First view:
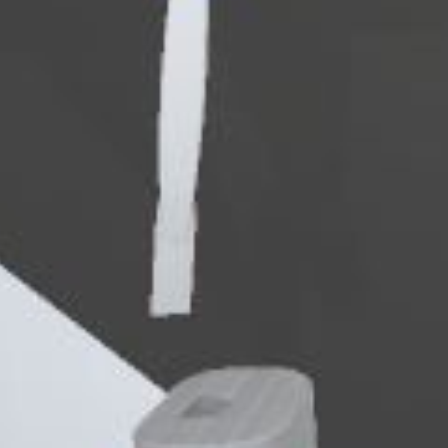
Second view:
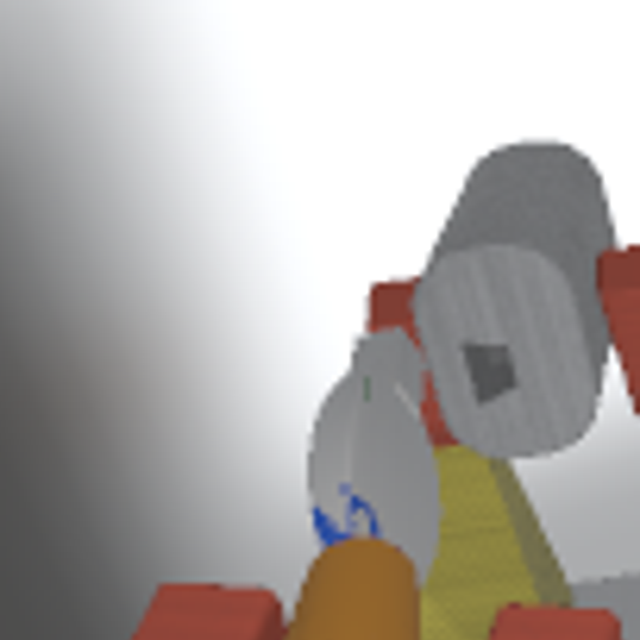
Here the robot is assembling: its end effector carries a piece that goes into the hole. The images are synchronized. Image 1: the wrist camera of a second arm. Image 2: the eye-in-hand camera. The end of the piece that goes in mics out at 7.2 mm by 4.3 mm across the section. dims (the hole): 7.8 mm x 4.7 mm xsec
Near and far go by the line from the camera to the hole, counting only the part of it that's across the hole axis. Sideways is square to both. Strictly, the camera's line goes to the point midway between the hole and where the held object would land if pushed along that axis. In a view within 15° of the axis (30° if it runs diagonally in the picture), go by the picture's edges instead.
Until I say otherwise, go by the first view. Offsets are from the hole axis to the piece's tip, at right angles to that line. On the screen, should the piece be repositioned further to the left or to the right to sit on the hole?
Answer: It should be repositioned further to the right.

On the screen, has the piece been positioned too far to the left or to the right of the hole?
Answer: It has been positioned too far to the left.

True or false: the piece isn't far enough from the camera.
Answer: False

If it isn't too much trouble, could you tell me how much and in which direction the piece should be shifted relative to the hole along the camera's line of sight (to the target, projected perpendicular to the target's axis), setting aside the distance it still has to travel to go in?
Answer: 9.9 mm toward the camera

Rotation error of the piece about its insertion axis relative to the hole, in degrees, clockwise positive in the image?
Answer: -17

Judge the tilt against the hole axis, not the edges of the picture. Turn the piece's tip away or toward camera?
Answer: toward

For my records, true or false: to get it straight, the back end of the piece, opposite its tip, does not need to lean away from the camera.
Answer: False

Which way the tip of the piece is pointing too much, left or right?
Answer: It points too much to the left.

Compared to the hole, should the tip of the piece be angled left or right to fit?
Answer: Right.

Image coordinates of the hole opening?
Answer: [207, 406]

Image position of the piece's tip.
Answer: [171, 307]

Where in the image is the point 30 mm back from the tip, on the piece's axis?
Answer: [185, 60]

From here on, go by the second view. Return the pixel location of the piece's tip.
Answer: [395, 352]

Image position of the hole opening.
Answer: [490, 371]

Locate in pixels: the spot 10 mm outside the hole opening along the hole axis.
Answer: [475, 414]

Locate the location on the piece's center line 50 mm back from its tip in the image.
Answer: [357, 620]

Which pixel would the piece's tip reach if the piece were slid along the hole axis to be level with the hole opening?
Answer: [413, 313]

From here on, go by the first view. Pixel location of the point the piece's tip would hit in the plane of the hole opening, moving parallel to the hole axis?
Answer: [178, 381]
